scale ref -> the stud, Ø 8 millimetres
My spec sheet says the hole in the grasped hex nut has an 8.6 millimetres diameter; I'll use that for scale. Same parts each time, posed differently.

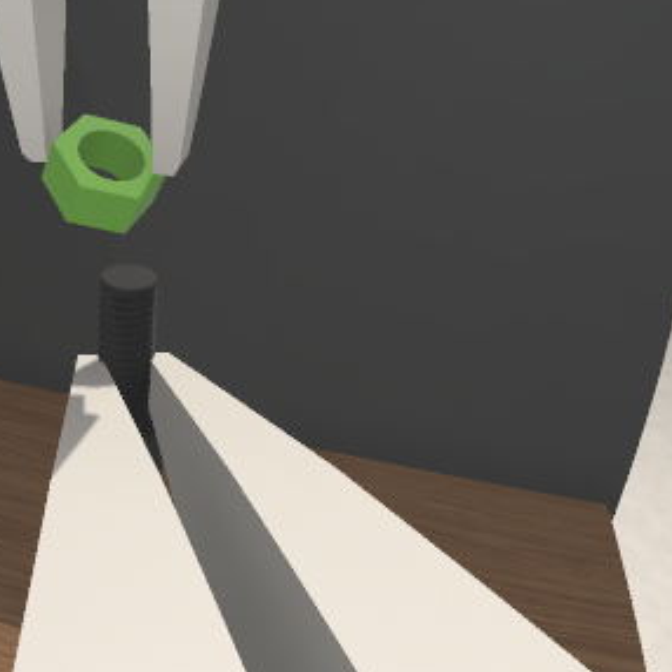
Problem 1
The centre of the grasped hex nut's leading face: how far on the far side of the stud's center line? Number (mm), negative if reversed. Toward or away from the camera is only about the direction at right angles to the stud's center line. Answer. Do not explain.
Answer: 2.1
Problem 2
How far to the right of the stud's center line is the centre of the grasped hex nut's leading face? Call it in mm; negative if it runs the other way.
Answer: -4.3
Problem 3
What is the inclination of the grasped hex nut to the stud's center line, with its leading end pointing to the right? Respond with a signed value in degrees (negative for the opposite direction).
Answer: -16
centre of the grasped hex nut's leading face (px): [96, 191]

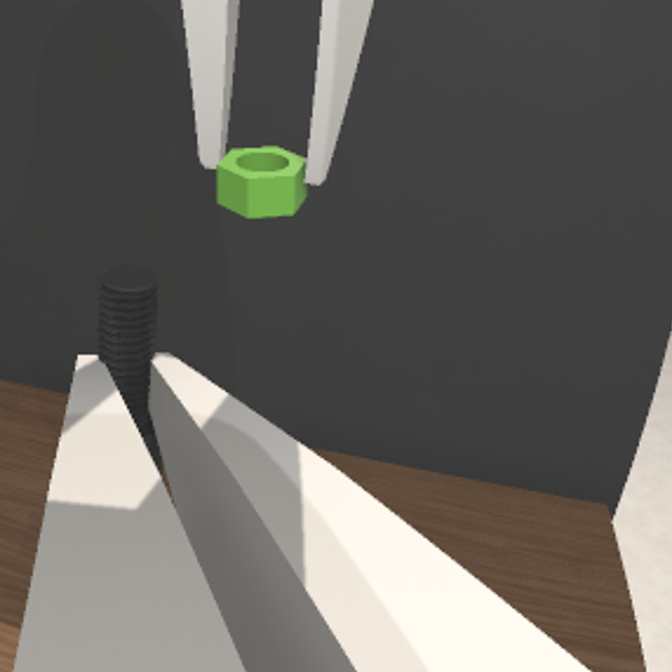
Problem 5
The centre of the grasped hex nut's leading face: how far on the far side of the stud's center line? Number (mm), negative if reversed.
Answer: 29.2
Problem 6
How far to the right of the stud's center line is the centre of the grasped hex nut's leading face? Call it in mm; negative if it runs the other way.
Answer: 18.6
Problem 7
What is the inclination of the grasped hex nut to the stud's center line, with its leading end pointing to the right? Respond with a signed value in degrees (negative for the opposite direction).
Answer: 5
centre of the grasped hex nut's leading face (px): [262, 201]

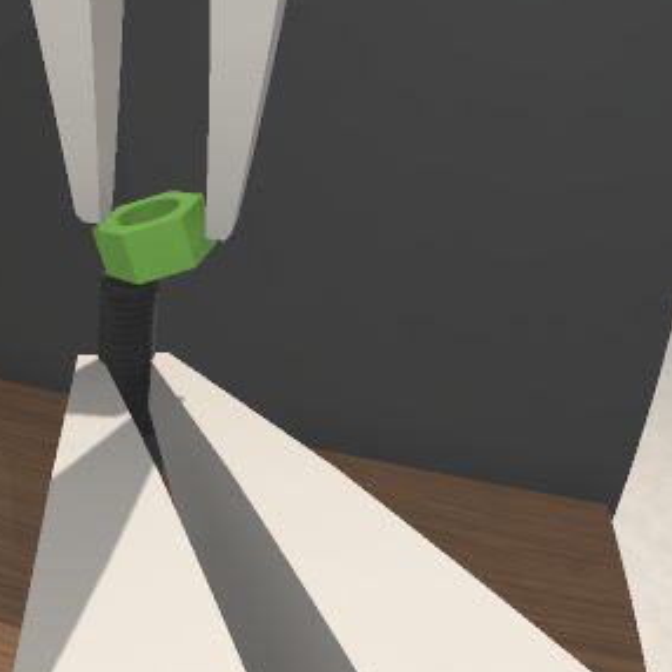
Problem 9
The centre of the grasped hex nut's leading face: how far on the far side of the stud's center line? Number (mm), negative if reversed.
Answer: -0.7
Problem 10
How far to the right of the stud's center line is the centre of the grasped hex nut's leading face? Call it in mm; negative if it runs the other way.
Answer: 4.3
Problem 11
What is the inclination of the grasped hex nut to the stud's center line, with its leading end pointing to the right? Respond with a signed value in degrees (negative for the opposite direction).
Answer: 19
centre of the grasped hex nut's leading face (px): [162, 260]

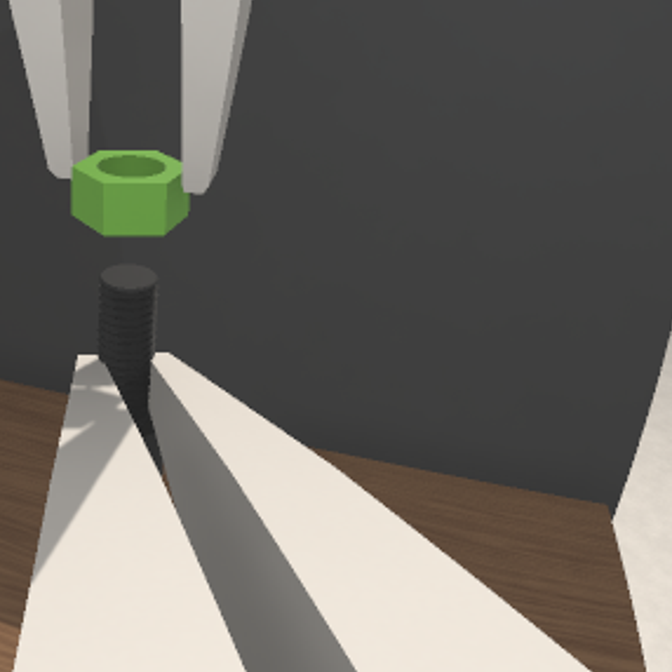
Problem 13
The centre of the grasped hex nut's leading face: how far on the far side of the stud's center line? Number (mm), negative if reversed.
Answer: 0.0
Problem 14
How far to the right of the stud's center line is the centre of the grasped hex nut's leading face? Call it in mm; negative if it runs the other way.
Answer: 0.0
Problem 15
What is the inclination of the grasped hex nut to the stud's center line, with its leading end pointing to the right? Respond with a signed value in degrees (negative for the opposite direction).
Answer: 0
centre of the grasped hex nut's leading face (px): [130, 217]

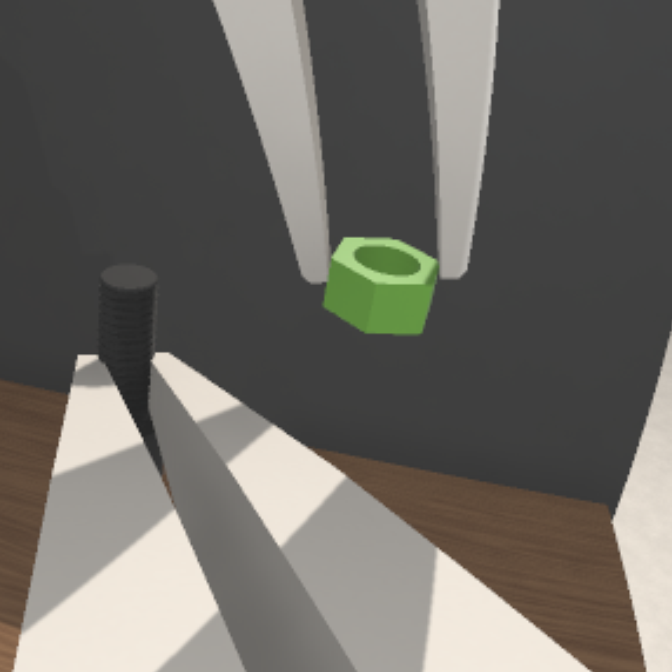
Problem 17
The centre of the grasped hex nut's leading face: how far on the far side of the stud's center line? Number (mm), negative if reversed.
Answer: -2.2
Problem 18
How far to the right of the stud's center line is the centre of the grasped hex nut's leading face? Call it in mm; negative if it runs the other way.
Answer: 32.4
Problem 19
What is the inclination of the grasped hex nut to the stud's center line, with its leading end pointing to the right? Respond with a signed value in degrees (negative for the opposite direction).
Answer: -2
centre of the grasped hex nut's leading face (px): [377, 309]
